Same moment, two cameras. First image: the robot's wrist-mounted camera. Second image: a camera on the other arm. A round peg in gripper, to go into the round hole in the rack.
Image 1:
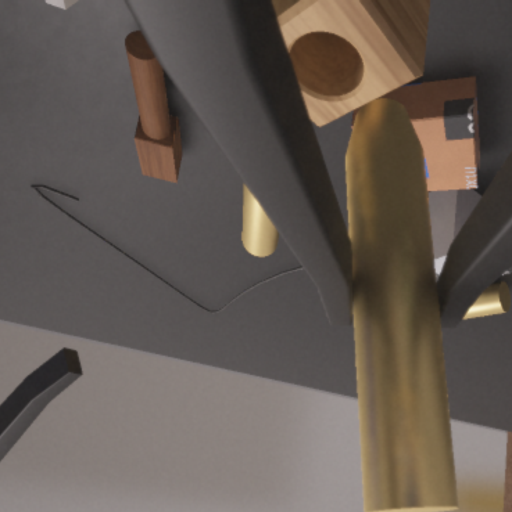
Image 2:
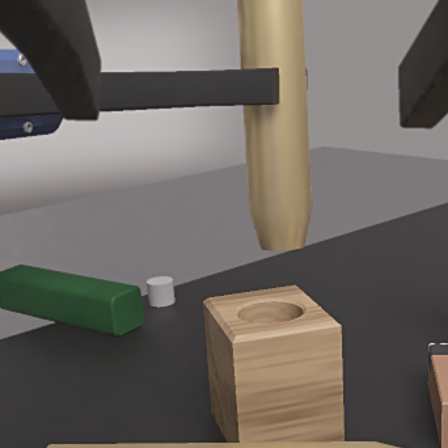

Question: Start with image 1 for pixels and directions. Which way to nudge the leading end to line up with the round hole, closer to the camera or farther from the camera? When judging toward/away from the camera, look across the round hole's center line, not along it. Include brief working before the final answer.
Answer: Image 1: leading end at (381, 120), round hole at (326, 69)
Image 2: leading end at (282, 247), round hole at (270, 310)
Let g be the gap along the axis, d the offset away from image 1's camera, and s the offset to the right in image 1
s ≈ 18.6 mm
In image 1 it looks 9.3 mm out along the axis: 0.72 g + 0.69 d - 0.05 s = 9.3
In image 2 it looks 22.6 mm out along the axis: 0.94 g - 0.16 d + 0.31 s = 22.6
Solving: g = 17.4 mm, d = -3.3 mm
=> Farther

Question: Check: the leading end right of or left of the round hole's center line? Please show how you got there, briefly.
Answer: Leading end at (381, 120), round hole at (326, 69)
Gap along the axis ≈ 17.3 mm
Pushed straight in, it lands at (387, 71)
Its miss has a component of 60.9 px right
Scale that way ≈ 3.27 px/mm
Offset = 60.9 / 3.27 = 18.6 mm
=> Right

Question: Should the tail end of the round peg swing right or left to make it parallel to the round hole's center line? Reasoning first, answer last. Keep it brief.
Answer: Leading end at (381, 120)
50 mm back along its center line: (392, 269)
If it were straight, that would be at (364, 274)
The difference has a component of 26.5 px right
At about 3.57 px/mm, that's 26.5 / 3.57 = 7.4 mm
Its tail end leans asin(7.4 / 50) = 9° that way, so its leading end points left
=> Left

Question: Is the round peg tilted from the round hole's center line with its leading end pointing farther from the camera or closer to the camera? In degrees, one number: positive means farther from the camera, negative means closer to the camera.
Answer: 5

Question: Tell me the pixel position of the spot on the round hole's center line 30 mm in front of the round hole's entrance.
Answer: (314, 154)

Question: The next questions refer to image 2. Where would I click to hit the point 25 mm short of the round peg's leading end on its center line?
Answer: (278, 179)

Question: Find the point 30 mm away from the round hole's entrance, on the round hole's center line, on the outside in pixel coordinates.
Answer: (265, 227)

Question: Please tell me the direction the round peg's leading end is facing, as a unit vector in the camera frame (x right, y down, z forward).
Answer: [0.06, 0.99, 0.13]

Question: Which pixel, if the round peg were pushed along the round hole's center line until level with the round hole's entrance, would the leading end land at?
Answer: (284, 292)
